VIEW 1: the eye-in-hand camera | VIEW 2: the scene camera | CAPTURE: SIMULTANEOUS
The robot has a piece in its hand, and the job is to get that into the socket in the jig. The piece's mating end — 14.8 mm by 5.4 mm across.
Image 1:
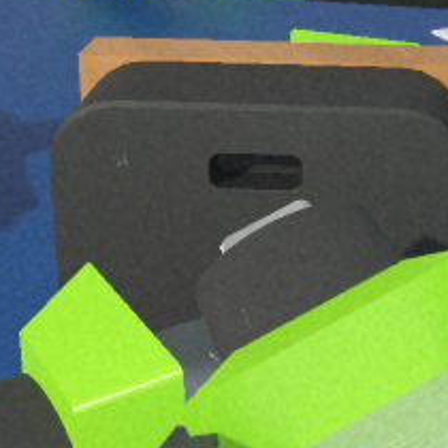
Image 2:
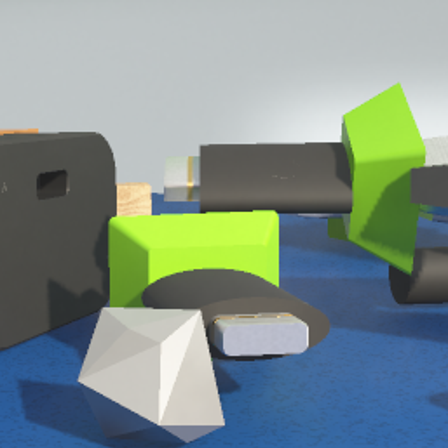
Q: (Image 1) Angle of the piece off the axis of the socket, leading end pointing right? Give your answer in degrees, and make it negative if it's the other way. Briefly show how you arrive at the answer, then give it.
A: Leading end at [268, 232]
50 mm back along its center line: [379, 417]
If it were straight, that would be at [214, 424]
The difference has a component of 156.0 px right
At about 9.09 px/mm, that's 156.0 / 9.09 = 17.2 mm
Its tail end leans asin(17.2 / 50) = 20° that way, so its leading end points left
Answer: -20

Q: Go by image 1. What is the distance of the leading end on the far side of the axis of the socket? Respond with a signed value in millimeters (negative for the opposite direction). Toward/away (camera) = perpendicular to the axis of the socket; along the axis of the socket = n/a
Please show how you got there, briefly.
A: Image 1: leading end at [268, 232], socket at [255, 172]
Image 2: leading end at [164, 178], socket at [53, 185]
Let g be the gap along the axis, d the offset away from image 1's camera, and s the offset to the right in image 1
s ≈ 4.8 mm
In image 1 it looks 7.7 mm out along the axis: 0.39 g + 0.92 d - 0.03 s = 7.7
In image 2 it looks 26.2 mm out along the axis: 0.88 g - 0.1 d + 0.47 s = 26.2
Solving: g = 26.9 mm, d = -2.9 mm
Answer: -2.9

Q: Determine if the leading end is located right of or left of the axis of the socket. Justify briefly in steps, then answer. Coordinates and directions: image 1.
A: Leading end at [268, 232], socket at [255, 172]
Gap along the axis ≈ 27.0 mm
Pushed straight in, it lands at [287, 166]
Its miss has a component of 28.5 px right
Scale that way ≈ 5.88 px/mm
Offset = 28.5 / 5.88 = 4.8 mm
Answer: Right

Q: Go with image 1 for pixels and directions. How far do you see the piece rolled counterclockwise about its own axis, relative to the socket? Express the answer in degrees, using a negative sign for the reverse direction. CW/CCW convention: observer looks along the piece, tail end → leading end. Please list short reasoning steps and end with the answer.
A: Across its leading end, its midline runs from [226, 254] to [310, 210]
Matched to the socket, that would run from [222, 238] to [314, 226]
So it's rolled about 23° counterclockwise
Answer: 23
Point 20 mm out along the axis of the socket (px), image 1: [239, 220]
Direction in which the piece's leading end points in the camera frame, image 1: [-0.31, -0.31, 0.90]
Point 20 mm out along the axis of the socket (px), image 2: [128, 186]
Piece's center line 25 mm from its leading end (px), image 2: [275, 177]
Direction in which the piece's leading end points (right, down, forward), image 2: [-0.98, 0.00, 0.22]
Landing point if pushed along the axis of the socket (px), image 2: [63, 177]
